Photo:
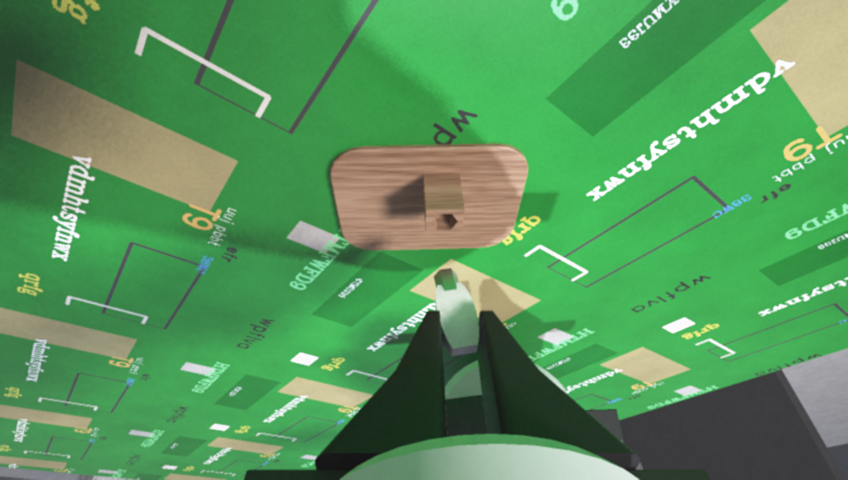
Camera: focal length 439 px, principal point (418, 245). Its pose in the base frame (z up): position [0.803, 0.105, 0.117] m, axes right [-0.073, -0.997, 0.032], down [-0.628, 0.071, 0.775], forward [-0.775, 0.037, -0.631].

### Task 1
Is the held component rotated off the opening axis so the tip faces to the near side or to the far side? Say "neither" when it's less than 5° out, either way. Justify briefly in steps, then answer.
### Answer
Tip at (444, 274)
20 mm back along its center line: (458, 327)
If it were straight, that would be at (449, 327)
The difference has a component of 0.5 px to the far side
At about 1.58 px/mm, that's 0.5 / 1.58 = 0.3 mm
Its rear end leans asin(0.3 / 20) = 1° that way, so its tip points to the near side
Answer: neither
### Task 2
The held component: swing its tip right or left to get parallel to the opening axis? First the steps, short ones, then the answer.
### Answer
Tip at (444, 274)
20 mm back along its center line: (458, 327)
If it were straight, that would be at (449, 327)
The difference has a component of 9.1 px right
At about 3.28 px/mm, that's 9.1 / 3.28 = 2.8 mm
Its rear end leans asin(2.8 / 20) = 8° that way, so its tip points left
Answer: Right
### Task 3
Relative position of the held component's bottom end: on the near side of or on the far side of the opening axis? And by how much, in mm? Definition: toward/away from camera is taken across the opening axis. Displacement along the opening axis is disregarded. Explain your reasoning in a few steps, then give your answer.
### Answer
Tip at (444, 274), opening at (444, 222)
Gap along the axis ≈ 12.3 mm
Pushed straight in, it lands at (442, 245)
Its miss has a component of 23.3 px to the far side
Scale that way ≈ 1.9 px/mm
Offset = 23.3 / 1.9 = 12.3 mm
Answer: Far side, 12.3 mm
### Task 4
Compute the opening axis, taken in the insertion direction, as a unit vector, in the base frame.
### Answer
[0.00, 0.00, -1.00]
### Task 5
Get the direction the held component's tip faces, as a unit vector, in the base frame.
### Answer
[0.01, 0.14, -0.99]
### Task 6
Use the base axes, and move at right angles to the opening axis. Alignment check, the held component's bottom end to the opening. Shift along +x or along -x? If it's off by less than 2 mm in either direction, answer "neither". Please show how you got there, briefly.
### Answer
Move right ≈ 1.4 mm, along [0.03, -1.00, 0.00]
Move to the far side ≈ -12.2 mm, along [-1.00, -0.03, 0.00]
x: 1.4 × 0.03 + -12.2 × -1.0 = 12.2 mm
Answer: +x
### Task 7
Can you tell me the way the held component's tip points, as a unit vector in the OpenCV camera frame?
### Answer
[-0.17, -0.77, 0.62]
